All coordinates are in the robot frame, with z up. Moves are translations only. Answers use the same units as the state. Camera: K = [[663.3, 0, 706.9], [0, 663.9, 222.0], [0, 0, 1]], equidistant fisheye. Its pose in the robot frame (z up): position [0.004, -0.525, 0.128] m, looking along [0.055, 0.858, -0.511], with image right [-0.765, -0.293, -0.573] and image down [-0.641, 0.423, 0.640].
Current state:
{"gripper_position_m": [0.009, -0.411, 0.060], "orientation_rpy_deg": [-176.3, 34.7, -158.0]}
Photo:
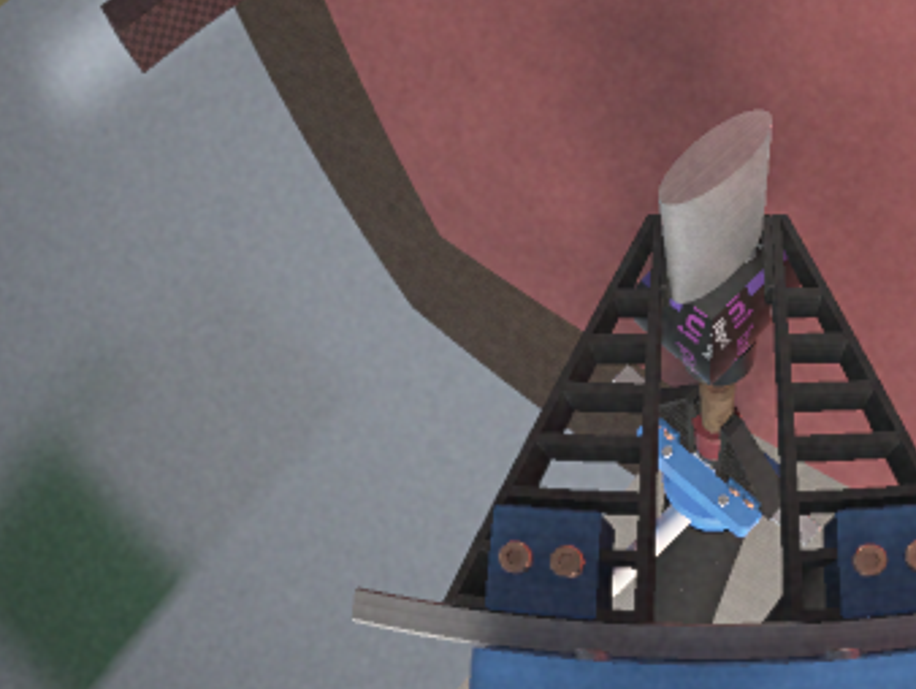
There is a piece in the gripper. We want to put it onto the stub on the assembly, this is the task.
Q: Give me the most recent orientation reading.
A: [-176.3, 34.7, -158.0]

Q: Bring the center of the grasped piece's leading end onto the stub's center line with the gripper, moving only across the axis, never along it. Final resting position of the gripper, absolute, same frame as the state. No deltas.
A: [0.010, -0.411, 0.058]

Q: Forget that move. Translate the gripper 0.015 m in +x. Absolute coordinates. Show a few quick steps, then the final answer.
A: Now at [0.009, -0.411, 0.060]
Move by [0.015, 0.000, 0.000]
x: 0.009 + 0.015 = 0.024
y: -0.411 + 0.000 = -0.411
z: 0.060 + 0.000 = 0.060
Answer: [0.024, -0.411, 0.060]
